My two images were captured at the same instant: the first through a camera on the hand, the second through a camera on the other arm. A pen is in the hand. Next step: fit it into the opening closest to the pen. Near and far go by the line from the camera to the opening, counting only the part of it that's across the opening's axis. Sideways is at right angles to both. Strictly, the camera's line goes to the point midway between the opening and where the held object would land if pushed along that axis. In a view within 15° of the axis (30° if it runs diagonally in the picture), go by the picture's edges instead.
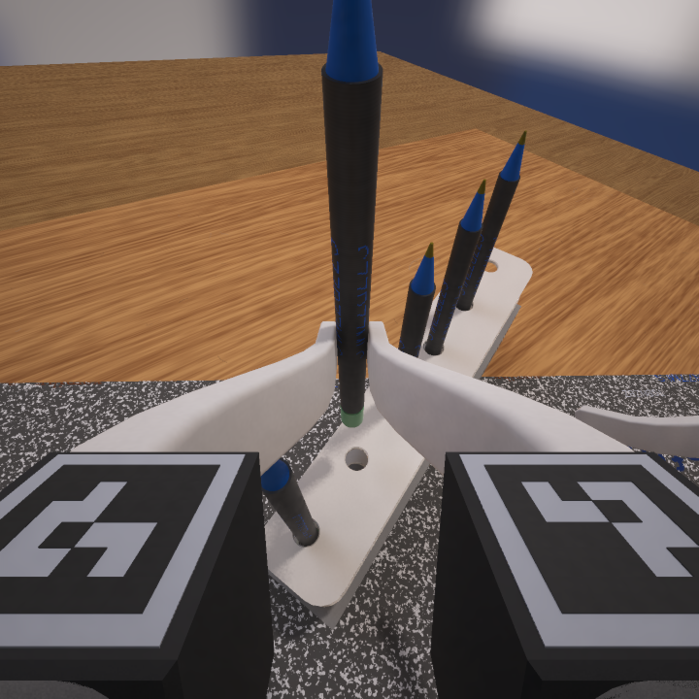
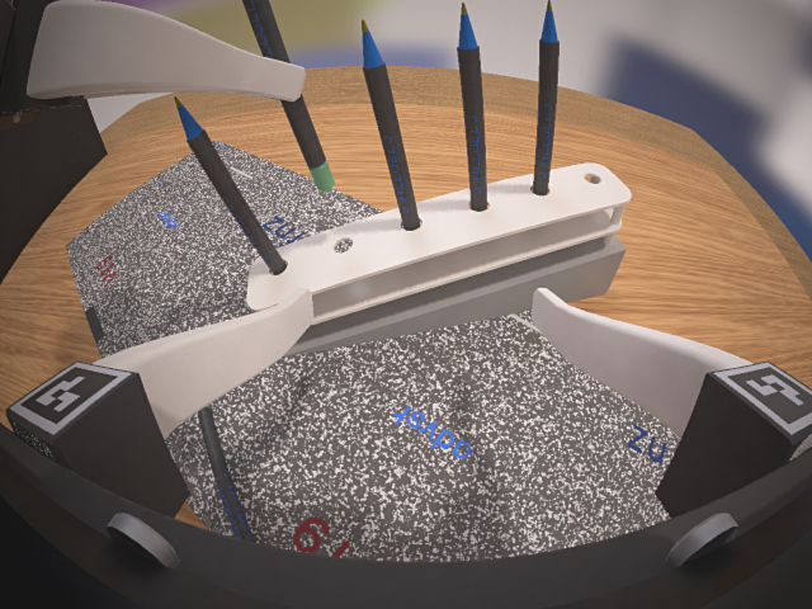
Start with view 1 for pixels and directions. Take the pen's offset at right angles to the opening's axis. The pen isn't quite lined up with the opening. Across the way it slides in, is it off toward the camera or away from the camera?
away
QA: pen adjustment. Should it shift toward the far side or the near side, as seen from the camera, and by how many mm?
Near side, 5 mm
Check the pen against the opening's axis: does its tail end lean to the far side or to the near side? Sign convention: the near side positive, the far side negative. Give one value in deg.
0.0
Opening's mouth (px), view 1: (356, 458)
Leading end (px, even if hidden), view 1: (352, 418)
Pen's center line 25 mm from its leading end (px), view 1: (352, 382)
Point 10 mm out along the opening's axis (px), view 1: (356, 449)
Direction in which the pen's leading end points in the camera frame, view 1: [0.00, 0.57, 0.82]
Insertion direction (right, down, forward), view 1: [0.00, 0.57, 0.82]
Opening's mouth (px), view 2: (342, 244)
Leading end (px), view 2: (327, 187)
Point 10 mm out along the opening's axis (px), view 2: (335, 228)
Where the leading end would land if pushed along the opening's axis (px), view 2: (348, 236)
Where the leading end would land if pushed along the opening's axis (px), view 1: (352, 446)
